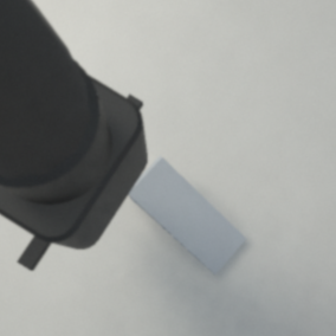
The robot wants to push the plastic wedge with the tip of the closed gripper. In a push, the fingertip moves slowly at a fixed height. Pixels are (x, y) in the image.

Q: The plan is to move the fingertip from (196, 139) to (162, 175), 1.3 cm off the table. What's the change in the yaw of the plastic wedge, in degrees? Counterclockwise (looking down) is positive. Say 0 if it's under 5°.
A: 23
